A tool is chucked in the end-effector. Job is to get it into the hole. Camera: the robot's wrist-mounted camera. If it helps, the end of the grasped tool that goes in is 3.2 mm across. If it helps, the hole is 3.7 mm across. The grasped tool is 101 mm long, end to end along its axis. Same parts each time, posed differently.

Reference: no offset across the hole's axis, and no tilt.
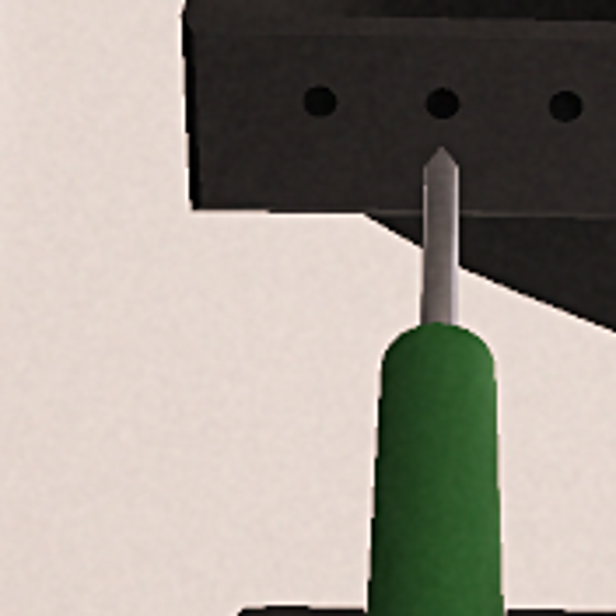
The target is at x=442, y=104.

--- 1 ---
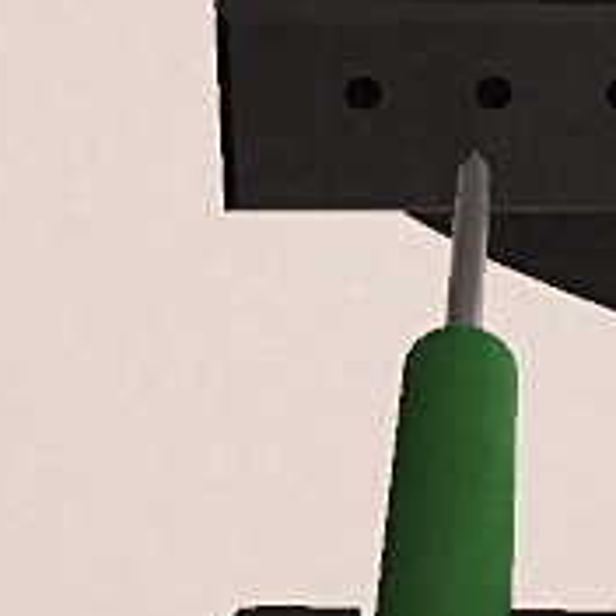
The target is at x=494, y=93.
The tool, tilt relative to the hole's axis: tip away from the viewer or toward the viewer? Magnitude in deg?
0.6° away

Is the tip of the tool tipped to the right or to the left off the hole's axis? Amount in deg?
3.4° right

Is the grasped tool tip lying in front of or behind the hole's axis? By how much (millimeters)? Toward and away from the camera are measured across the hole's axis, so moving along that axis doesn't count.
6 mm behind

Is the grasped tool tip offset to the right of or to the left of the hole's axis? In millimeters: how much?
2 mm left

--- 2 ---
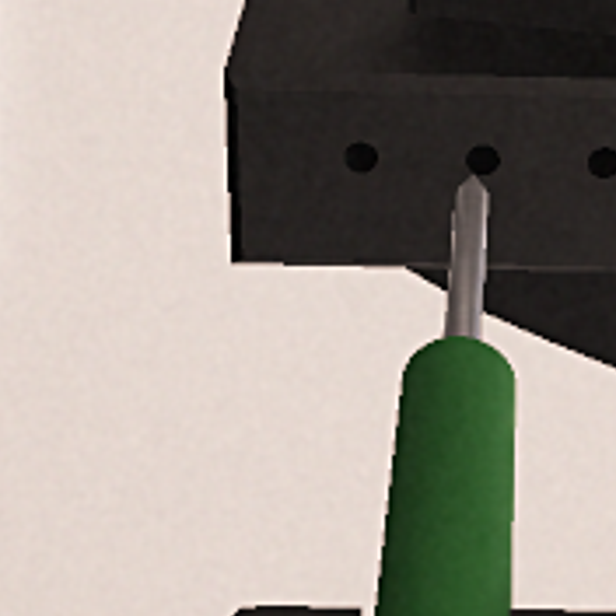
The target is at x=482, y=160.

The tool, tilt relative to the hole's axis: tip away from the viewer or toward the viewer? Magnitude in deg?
1.8° away

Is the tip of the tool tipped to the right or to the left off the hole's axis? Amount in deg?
1.6° right

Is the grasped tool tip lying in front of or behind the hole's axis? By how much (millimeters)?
3 mm in front

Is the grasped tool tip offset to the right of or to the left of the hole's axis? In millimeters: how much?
1 mm left

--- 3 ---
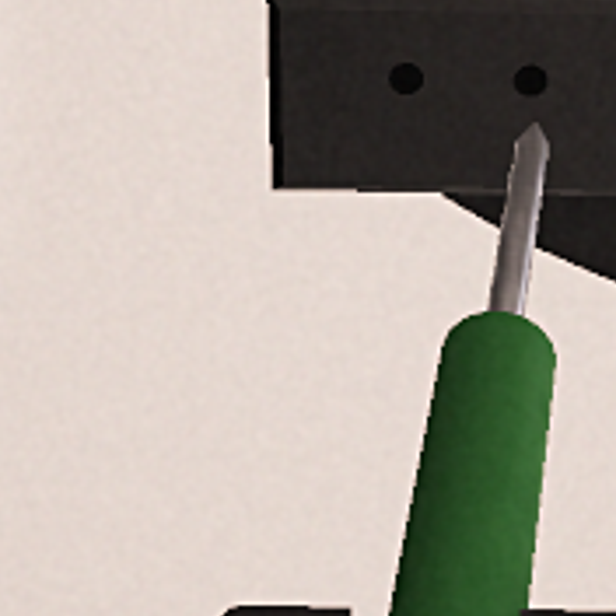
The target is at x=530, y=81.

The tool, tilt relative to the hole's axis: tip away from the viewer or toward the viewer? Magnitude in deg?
1.9° toward

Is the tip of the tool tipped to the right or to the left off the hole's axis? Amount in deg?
6.4° right

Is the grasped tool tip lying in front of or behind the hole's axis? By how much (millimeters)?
0 mm

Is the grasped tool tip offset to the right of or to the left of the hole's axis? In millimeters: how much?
0 mm

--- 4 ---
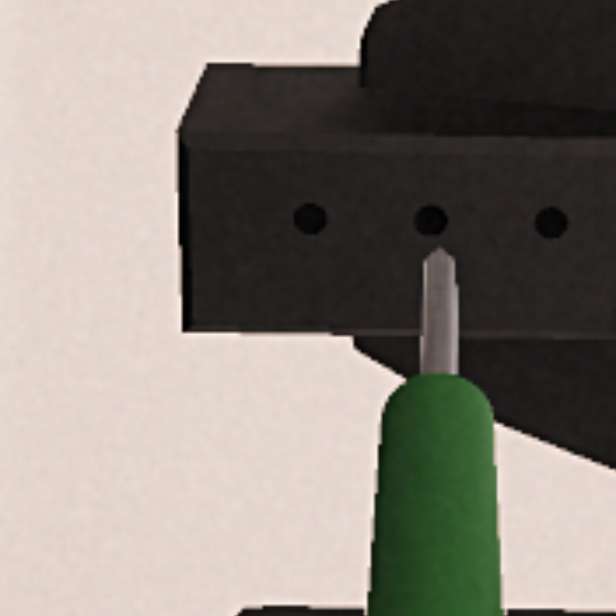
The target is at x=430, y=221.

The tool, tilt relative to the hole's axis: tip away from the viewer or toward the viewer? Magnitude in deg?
0.0°

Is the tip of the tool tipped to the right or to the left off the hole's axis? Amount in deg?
0.0°

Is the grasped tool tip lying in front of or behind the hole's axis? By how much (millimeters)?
0 mm

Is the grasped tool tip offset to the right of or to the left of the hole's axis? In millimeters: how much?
1 mm right

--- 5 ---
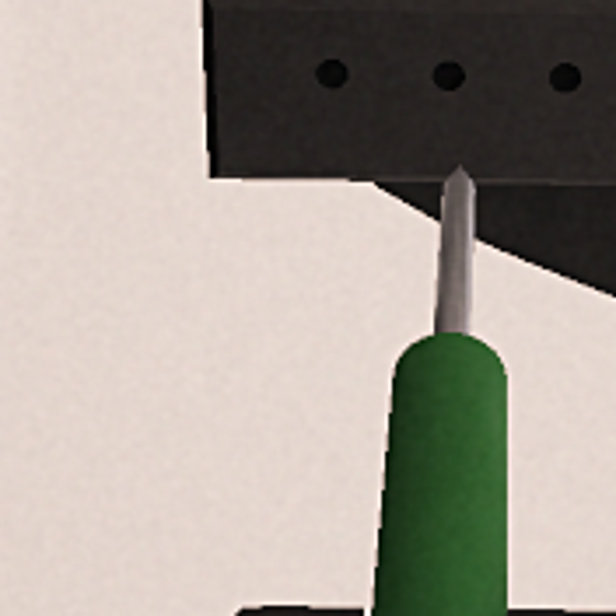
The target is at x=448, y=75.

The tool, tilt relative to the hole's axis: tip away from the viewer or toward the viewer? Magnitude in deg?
1.8° away

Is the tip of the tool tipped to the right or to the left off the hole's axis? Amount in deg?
1.2° right

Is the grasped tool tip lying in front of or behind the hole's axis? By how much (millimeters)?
0 mm

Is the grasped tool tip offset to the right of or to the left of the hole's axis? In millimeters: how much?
1 mm right

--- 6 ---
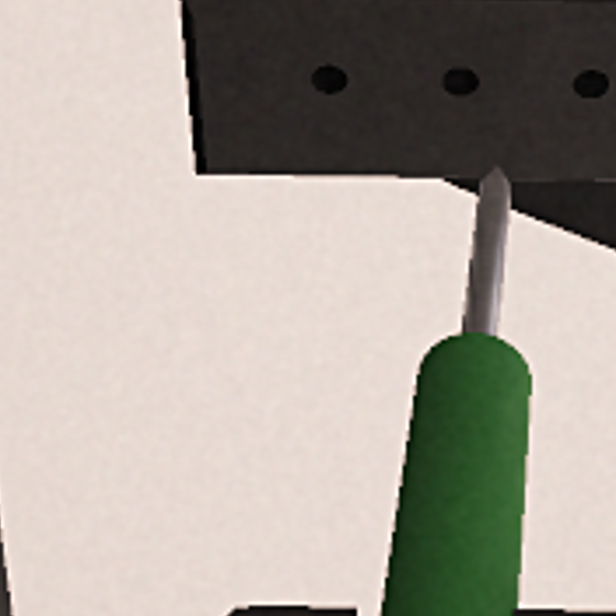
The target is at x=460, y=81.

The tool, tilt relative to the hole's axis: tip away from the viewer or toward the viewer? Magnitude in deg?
15.9° away

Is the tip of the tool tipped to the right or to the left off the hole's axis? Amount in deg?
3.3° right

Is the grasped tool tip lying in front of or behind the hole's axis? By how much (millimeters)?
9 mm behind

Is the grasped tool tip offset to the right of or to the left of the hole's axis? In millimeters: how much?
4 mm right

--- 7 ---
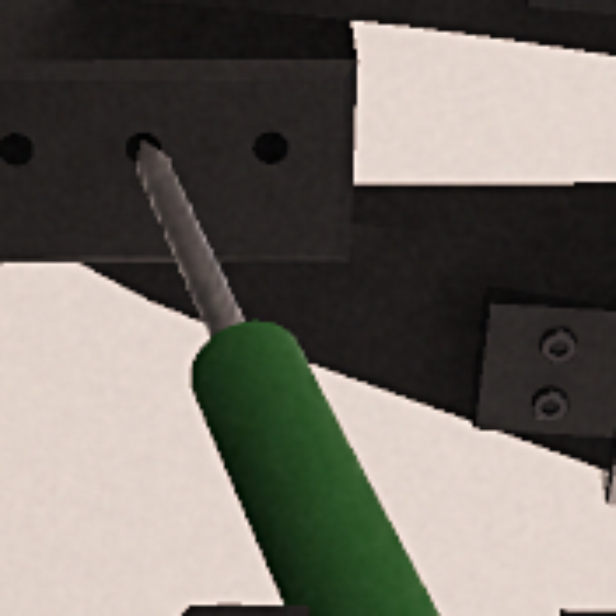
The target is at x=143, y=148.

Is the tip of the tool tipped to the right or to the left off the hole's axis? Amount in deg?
13.3° left

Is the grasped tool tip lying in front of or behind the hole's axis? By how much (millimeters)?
3 mm in front
